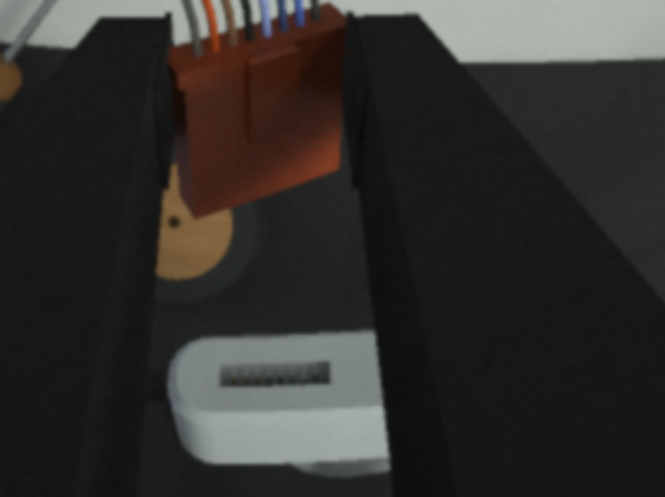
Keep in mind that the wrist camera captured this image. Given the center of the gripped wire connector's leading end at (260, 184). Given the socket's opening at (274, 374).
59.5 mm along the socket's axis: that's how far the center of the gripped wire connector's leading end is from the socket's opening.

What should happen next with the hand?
Swing the gripped wire connector's tail end 4.4° toward the camera, pivoting on its leading end. Turn it 26.5° clockwise, as seen from its tail end. Move the gripped wire connector 1 mm right and 7 mm away from the camera. Then push it straight in.
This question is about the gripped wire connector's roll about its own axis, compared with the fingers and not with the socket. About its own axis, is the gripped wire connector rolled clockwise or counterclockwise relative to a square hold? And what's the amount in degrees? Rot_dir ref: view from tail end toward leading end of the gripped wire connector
Counterclockwise, 26.5°
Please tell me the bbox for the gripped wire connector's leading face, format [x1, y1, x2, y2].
[179, 149, 338, 221]
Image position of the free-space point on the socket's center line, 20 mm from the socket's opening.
(271, 314)
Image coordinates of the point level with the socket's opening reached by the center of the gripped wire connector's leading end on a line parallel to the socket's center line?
(273, 408)
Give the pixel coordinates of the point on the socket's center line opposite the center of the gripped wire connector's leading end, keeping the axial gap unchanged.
(263, 144)
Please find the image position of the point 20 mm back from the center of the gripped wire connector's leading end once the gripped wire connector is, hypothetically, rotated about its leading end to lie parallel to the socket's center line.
(253, 60)
